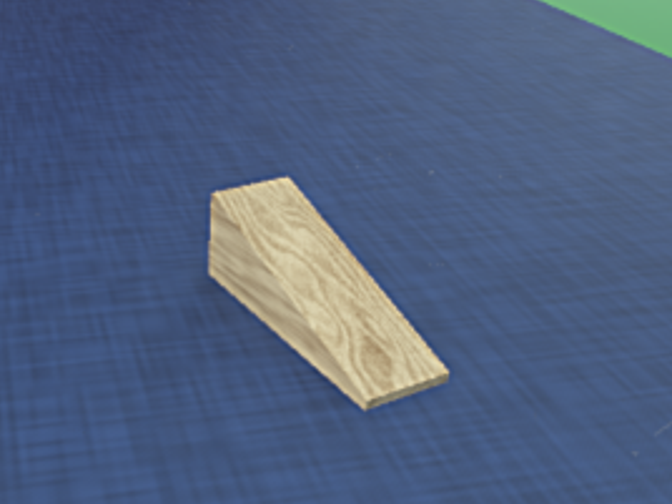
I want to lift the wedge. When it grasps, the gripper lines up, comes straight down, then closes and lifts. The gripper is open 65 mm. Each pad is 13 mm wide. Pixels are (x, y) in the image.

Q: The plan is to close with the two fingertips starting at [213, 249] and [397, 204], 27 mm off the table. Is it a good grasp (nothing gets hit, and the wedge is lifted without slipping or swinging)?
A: No.
